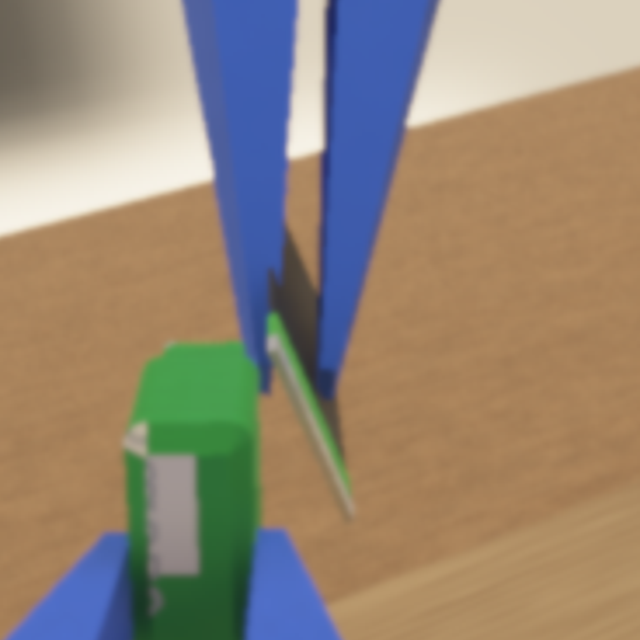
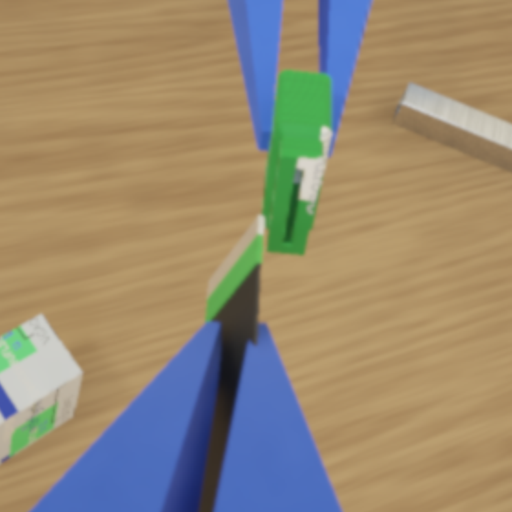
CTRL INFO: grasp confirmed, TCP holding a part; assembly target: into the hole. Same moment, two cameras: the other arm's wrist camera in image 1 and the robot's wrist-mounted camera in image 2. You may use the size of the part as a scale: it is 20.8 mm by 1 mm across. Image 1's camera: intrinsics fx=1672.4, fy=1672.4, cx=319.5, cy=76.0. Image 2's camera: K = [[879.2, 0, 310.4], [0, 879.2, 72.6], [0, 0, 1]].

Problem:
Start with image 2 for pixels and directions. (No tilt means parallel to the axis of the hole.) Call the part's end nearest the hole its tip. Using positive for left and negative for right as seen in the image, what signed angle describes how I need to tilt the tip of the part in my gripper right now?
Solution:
-2°
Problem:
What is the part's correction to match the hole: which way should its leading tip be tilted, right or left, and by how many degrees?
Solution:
Right, 2 degrees
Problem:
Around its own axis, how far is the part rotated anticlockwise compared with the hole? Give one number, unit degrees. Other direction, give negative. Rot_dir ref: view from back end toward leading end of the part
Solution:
-21
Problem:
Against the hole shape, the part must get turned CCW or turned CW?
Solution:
CCW
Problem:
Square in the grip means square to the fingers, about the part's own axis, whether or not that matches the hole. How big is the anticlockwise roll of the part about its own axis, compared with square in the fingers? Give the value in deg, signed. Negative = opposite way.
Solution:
-28
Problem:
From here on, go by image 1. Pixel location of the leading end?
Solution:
(311, 437)
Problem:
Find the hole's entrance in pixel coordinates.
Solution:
(209, 476)
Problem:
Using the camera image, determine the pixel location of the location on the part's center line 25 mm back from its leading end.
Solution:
(304, 346)
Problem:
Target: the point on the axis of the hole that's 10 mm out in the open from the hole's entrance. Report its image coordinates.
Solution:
(214, 433)
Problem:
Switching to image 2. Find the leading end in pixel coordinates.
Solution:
(235, 250)
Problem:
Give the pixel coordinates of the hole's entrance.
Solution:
(293, 208)
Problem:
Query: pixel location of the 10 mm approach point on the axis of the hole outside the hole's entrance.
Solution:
(291, 251)
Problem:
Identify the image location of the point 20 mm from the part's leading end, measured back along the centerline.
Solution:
(228, 348)
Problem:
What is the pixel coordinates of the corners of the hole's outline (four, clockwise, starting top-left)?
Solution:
(295, 169), (304, 170), (291, 244), (282, 244)
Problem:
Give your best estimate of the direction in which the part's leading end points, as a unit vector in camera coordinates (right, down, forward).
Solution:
[-0.01, -0.64, 0.77]
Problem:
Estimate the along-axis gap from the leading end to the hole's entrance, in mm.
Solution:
10.2
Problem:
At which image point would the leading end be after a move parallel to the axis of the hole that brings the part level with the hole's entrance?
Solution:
(240, 206)
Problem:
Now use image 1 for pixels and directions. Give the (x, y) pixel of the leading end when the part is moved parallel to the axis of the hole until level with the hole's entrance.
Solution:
(311, 482)
